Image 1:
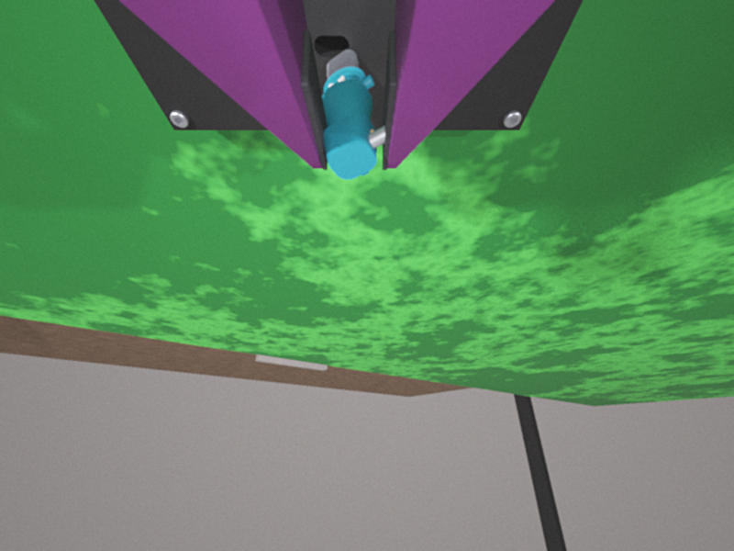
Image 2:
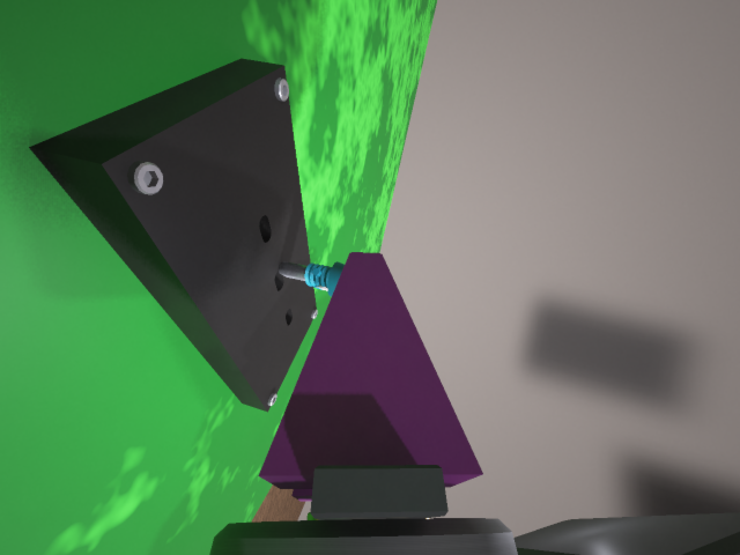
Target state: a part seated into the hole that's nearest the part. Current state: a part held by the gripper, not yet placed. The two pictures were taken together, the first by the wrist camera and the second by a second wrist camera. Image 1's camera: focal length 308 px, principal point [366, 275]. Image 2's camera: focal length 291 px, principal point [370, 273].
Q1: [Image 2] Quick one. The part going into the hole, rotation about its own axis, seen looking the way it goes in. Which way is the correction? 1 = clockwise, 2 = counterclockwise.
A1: 1

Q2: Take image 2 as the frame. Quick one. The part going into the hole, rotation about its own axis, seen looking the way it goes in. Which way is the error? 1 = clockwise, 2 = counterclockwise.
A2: 2

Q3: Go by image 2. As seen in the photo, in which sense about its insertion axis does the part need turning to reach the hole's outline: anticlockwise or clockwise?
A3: clockwise

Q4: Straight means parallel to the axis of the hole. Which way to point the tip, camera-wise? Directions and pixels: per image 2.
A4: Toward the camera.

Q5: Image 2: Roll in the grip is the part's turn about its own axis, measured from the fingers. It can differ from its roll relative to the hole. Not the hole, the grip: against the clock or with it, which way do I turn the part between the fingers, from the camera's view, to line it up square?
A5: with

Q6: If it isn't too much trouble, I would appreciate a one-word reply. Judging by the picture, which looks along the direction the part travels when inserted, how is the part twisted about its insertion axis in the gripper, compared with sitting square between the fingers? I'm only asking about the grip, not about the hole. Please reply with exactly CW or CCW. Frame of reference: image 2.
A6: CCW

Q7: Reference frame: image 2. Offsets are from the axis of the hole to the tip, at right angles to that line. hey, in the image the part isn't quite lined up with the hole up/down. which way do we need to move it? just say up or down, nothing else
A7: down

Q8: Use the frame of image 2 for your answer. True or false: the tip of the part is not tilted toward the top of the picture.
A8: True

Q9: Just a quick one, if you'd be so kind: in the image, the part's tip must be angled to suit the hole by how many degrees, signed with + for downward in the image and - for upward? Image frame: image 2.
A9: -3°
